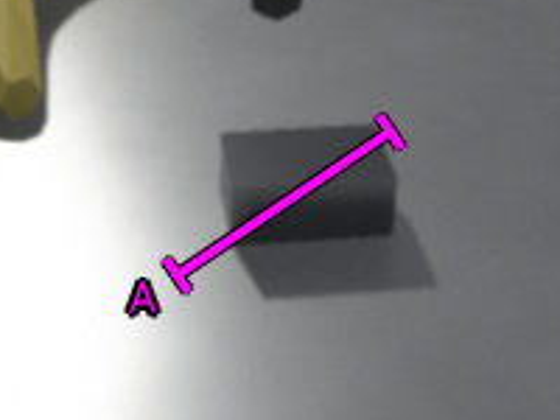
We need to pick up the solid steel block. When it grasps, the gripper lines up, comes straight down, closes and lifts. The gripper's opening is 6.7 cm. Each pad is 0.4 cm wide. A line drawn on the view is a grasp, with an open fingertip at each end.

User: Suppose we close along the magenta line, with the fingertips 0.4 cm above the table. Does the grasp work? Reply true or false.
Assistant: true
